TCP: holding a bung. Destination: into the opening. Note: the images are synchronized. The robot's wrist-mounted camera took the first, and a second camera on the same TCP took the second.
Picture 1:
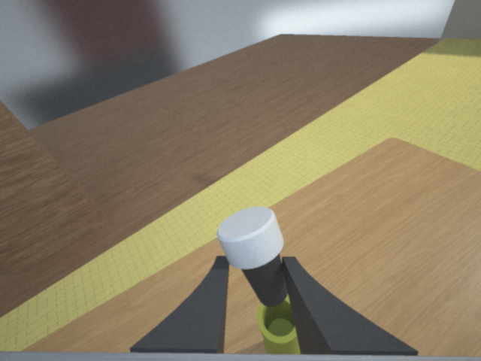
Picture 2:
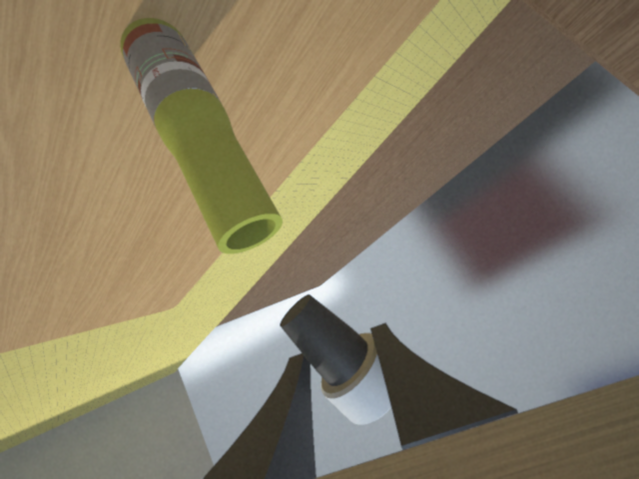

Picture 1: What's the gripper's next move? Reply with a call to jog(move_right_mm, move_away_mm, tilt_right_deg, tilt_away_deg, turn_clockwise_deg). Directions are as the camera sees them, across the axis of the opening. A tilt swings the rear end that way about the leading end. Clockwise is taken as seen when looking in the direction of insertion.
jog(0.8, -1.3, 9, -26, 0)
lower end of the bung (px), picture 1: [273, 293]
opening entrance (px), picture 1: [278, 316]
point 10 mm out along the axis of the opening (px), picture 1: [277, 310]
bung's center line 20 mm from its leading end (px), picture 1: [259, 258]
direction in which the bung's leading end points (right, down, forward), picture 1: [0.34, 0.90, 0.26]
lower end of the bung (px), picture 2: [295, 309]
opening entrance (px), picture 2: [251, 234]
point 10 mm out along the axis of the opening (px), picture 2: [264, 258]
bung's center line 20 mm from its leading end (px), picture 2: [336, 351]
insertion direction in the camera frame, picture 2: [-0.49, -0.82, 0.29]
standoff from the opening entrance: 30.1 mm
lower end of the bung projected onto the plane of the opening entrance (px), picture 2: [255, 234]
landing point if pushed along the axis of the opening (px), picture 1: [276, 314]
